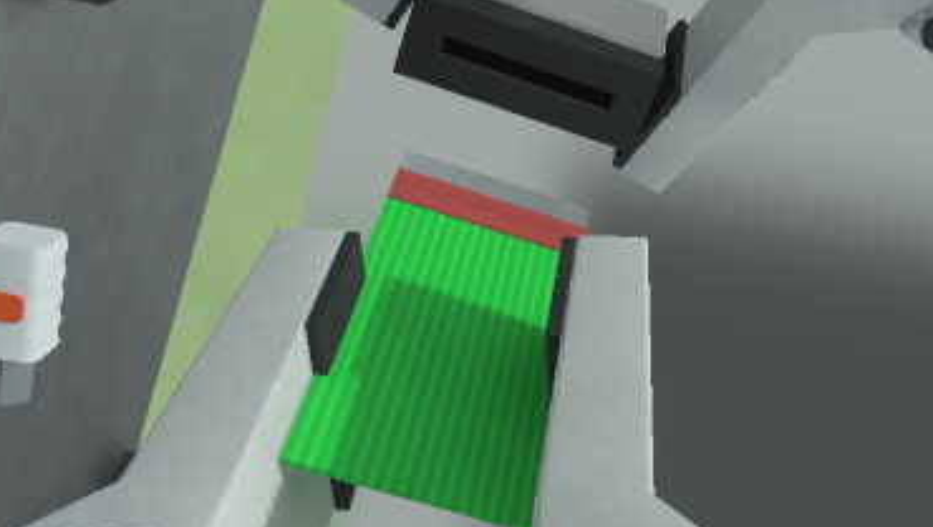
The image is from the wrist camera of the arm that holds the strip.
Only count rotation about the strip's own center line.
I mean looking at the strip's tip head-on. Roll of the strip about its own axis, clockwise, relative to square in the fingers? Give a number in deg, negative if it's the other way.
-20
